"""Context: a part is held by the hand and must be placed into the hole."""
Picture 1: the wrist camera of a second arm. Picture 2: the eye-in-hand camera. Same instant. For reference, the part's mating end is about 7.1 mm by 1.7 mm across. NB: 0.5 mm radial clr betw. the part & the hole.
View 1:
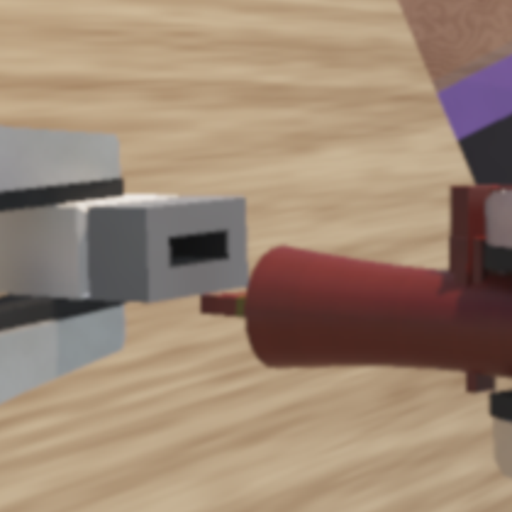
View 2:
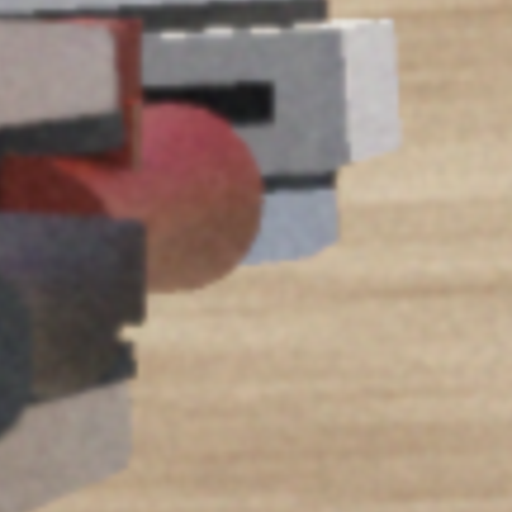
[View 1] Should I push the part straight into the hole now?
Not yet. Swing the part's tail end 3° to the near side, pivoting on its leading end. Twist it 4° counterclockwise, as seen from its tail end. Shift the part 4.6 mm toward the top of the picture. Then push it straight in.
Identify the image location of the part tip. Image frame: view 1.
[223, 302]
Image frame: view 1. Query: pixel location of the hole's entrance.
[199, 248]
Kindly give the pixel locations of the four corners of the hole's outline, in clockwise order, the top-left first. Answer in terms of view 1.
[168, 236], [227, 229], [228, 259], [169, 267]
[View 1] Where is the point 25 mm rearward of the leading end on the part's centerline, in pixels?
[476, 322]
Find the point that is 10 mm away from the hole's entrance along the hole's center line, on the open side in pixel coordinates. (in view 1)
[288, 251]
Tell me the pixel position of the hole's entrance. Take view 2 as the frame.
[207, 106]
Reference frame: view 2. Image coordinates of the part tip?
[193, 188]
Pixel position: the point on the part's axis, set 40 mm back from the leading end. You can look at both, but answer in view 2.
[12, 268]
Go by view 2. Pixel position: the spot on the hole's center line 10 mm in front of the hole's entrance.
[163, 115]
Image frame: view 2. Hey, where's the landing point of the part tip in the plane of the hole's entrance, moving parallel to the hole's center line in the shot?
[206, 184]
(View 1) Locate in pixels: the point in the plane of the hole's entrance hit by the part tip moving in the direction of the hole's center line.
[198, 300]
